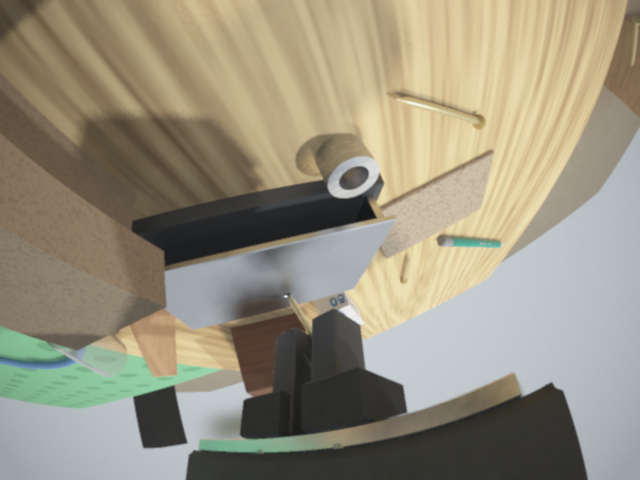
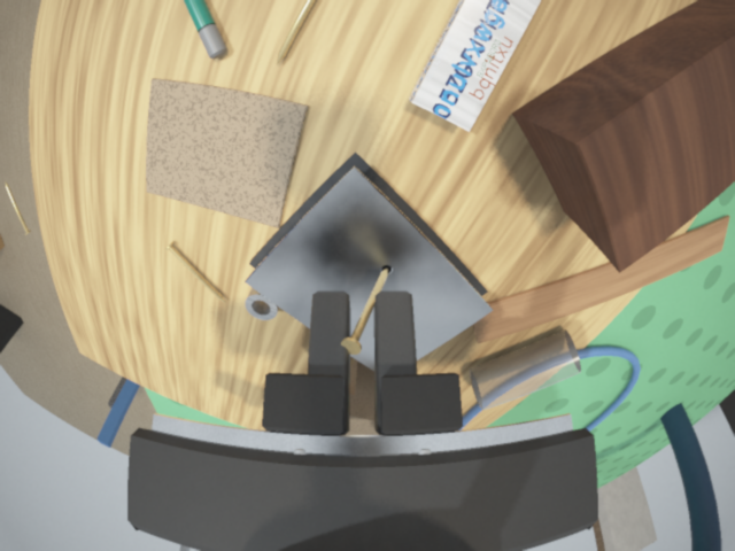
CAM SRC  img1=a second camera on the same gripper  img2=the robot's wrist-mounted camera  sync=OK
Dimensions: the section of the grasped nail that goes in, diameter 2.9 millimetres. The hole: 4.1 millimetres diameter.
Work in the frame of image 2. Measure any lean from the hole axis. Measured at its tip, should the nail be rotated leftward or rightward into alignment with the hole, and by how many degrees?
Leftward, 18°
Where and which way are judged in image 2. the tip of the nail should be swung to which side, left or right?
left
